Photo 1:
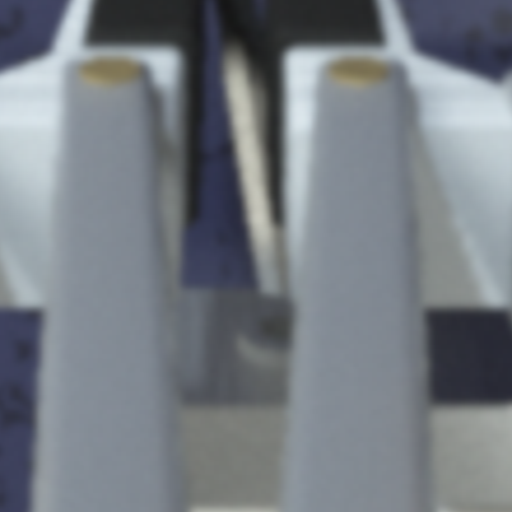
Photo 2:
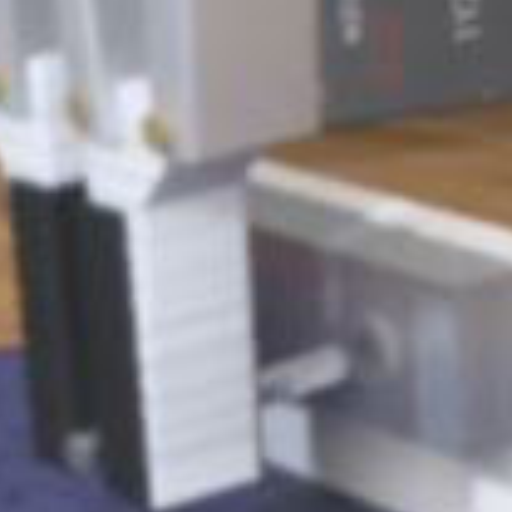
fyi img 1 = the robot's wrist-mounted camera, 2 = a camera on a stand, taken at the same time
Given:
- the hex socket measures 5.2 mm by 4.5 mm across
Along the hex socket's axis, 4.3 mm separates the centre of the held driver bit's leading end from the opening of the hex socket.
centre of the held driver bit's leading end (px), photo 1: (281, 286)
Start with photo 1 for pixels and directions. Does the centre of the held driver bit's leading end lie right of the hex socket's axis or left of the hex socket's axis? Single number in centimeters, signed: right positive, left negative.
0.00
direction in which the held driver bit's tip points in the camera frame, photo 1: [0.15, 0.95, 0.28]
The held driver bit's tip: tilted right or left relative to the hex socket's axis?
right
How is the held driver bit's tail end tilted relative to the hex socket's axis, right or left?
left
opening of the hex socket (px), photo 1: (281, 326)
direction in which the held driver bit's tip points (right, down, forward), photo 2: [0.79, -0.20, 0.58]
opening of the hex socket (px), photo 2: (364, 350)
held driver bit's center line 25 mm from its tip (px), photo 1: (244, 60)
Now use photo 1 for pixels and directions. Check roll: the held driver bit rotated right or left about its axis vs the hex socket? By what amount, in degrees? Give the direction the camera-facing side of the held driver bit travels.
Hard to tell from this view: somewhere between 9° left and 23° right. A closer look or another angle would help.
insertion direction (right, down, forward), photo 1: [0.00, 0.96, 0.28]
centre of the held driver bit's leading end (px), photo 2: (336, 363)
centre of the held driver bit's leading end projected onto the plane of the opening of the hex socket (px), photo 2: (364, 355)
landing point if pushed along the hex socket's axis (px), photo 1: (281, 323)
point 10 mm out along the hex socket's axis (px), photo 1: (282, 238)
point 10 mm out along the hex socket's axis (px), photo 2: (298, 368)
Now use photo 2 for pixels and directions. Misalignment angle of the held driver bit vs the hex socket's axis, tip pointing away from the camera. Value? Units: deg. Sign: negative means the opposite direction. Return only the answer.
+8
